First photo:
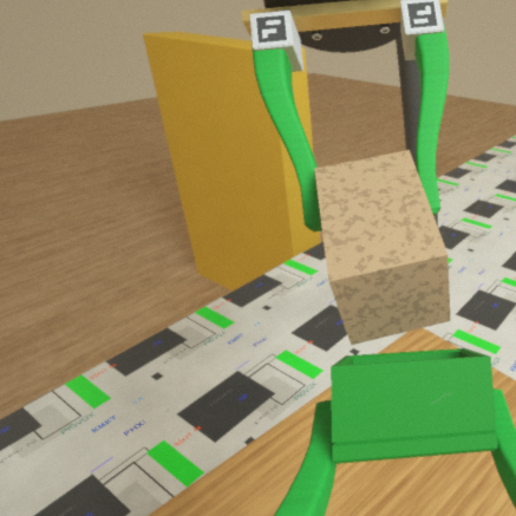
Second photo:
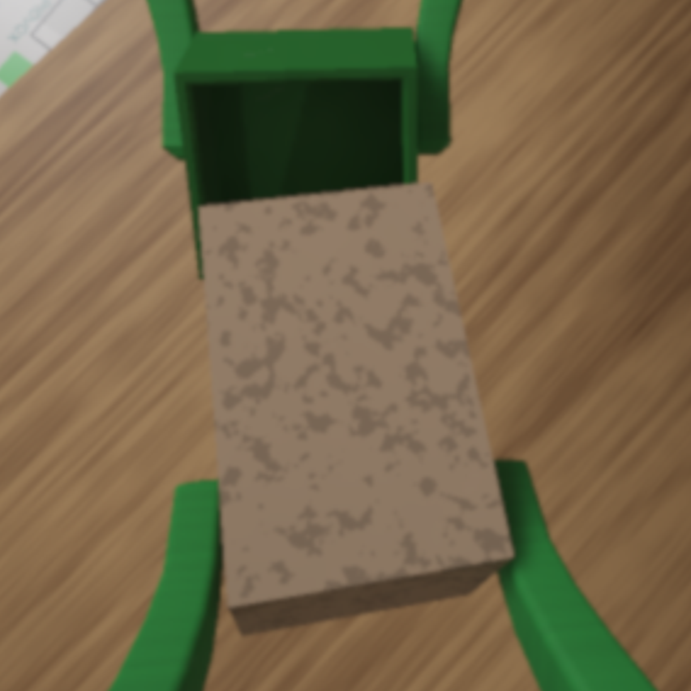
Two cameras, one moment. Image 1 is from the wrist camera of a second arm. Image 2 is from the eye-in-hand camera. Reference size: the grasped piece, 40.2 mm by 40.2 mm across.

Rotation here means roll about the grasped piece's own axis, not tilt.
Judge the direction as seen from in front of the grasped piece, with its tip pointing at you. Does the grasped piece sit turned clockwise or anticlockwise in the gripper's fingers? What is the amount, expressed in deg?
anticlockwise, 2 degrees
